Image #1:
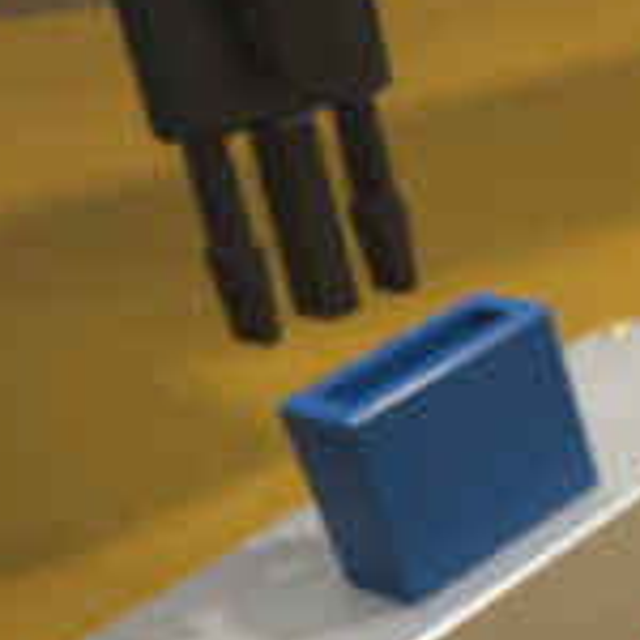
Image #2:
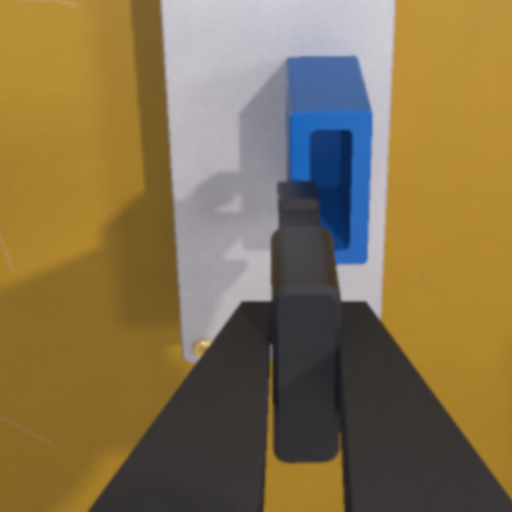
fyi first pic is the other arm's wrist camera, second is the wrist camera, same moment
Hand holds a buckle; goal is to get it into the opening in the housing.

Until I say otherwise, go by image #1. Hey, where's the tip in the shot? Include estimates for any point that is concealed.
(329, 314)

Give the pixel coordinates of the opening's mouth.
(414, 353)

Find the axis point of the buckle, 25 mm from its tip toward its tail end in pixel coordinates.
(280, 123)

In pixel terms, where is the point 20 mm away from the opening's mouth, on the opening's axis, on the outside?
(366, 212)

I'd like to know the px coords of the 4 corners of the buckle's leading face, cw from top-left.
(233, 340), (387, 283), (420, 289), (265, 348)

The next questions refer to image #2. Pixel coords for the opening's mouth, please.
(330, 192)

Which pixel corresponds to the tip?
(296, 238)

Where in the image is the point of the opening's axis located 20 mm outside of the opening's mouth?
(338, 247)

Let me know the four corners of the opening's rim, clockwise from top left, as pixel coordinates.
(309, 129), (353, 129), (349, 250), (309, 251)

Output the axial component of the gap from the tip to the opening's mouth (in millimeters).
7.5 mm

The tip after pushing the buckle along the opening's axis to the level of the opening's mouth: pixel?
(295, 218)

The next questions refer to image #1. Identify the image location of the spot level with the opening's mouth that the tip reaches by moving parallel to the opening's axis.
(348, 366)

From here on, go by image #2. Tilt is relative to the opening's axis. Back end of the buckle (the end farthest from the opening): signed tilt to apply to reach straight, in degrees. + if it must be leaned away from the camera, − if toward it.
7°

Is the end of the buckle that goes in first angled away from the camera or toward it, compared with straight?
away

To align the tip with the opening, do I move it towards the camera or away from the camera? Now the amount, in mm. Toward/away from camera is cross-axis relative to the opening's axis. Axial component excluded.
Towards, 5.5 mm

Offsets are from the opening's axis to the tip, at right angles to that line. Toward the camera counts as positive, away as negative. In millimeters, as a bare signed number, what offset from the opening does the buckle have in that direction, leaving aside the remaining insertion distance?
-5.5

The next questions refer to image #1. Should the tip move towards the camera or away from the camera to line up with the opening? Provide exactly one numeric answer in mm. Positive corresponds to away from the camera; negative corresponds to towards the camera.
-3.1

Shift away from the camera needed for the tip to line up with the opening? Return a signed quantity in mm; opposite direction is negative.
-3.1

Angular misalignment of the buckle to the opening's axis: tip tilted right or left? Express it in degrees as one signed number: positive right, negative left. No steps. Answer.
-6

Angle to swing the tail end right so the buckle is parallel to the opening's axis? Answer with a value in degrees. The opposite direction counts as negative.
-6
